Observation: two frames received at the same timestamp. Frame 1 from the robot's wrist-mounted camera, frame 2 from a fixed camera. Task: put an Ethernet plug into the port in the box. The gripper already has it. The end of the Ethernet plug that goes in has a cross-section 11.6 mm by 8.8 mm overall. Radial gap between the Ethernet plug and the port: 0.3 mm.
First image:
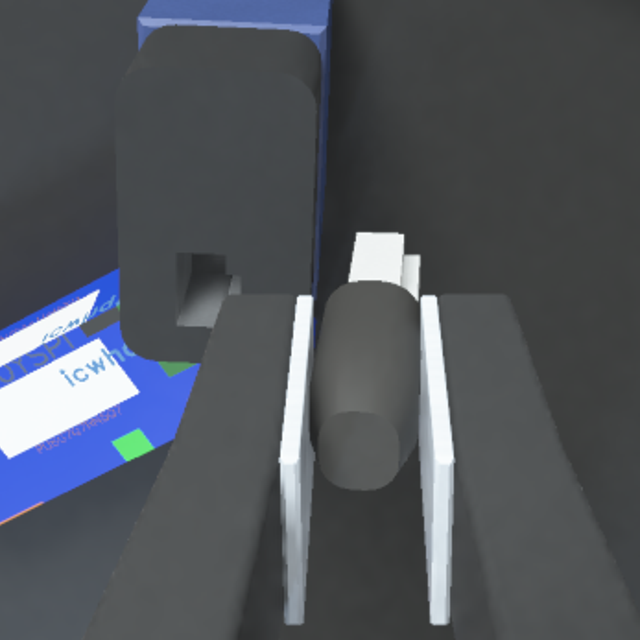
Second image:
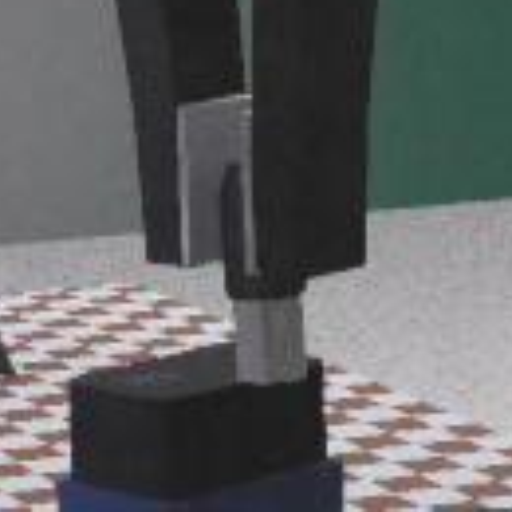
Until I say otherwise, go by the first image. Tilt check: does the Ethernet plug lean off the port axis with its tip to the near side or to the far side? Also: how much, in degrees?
Far side, 1°

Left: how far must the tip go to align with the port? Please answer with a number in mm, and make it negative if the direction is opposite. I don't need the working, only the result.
+25.1

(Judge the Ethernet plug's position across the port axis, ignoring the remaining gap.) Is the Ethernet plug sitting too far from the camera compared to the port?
No

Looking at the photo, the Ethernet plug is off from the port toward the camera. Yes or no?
Yes

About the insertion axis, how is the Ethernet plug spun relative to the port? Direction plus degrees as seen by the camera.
CCW 3°

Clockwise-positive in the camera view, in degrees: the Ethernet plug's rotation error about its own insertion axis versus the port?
-3°

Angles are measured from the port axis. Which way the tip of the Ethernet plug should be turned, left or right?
It should be turned to the left.

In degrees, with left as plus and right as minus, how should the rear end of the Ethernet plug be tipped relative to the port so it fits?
-4°

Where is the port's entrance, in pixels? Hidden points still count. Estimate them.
(200, 290)

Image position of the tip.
(380, 269)

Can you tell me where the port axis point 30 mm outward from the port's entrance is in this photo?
(165, 427)

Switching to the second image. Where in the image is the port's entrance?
(147, 378)

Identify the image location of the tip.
(273, 379)

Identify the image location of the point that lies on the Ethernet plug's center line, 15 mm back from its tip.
(266, 295)

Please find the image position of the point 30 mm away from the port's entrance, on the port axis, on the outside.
(141, 215)

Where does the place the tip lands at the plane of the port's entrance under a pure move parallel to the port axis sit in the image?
(274, 392)

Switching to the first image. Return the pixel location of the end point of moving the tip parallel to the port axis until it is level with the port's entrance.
(380, 260)

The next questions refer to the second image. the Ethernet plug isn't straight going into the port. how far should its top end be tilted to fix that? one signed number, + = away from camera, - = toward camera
-4°
